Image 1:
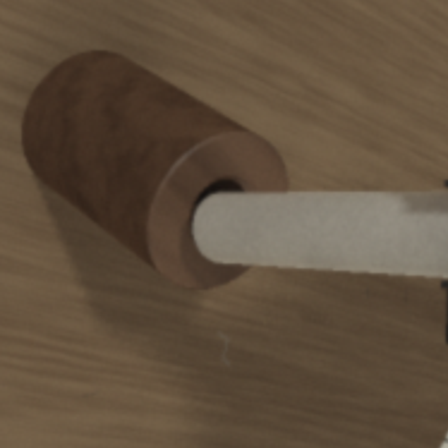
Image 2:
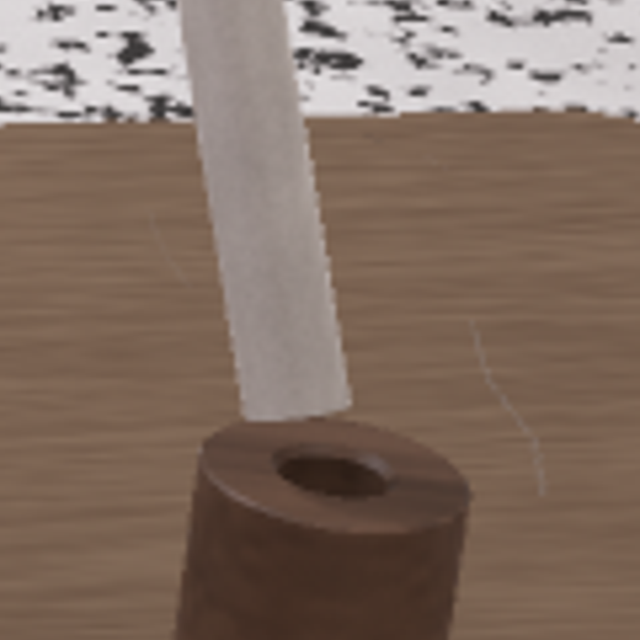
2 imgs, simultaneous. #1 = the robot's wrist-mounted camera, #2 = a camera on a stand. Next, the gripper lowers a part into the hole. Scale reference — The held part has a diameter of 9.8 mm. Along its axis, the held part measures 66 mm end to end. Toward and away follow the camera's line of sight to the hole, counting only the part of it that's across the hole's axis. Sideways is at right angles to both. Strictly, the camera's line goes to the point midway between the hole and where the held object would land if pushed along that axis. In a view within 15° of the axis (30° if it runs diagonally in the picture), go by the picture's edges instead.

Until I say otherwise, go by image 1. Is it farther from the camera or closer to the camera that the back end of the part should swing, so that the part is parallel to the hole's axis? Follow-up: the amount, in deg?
13° farther
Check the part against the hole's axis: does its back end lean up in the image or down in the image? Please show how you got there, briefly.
Tip at (222, 227)
30 mm back along its center line: (363, 231)
If it were straight, that would be at (358, 322)
The difference has a component of 76.9 px up in the image
At about 8.11 px/mm, that's 76.9 / 8.11 = 9.5 mm
Its back end leans asin(9.5 / 30) = 18° that way, so its tip points down in the image
Final answer: up
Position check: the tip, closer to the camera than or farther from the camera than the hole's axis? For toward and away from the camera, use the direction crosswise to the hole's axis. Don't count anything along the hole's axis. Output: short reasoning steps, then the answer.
Image 1: tip at (222, 227), hole at (222, 213)
Image 2: tip at (297, 411), hole at (334, 470)
Let g be the gap along the axis, d the offset away from image 1's camera, and s the offset downward in image 1
s ≈ 1.7 mm
In image 1 it looks 1.1 mm out along the axis: 0.68 g + 0.73 d = 1.1
In image 2 it looks -4.0 mm across the axis (right is positive): 0.96 d + 0.28 s = -4.0
Solving: g = 6.6 mm, d = -4.7 mm
Final answer: closer
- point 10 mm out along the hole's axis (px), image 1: (262, 240)
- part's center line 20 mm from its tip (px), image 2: (262, 200)
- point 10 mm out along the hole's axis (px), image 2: (348, 373)
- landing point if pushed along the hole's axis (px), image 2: (288, 475)
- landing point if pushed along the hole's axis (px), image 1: (195, 209)
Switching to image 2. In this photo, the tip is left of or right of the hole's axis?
left
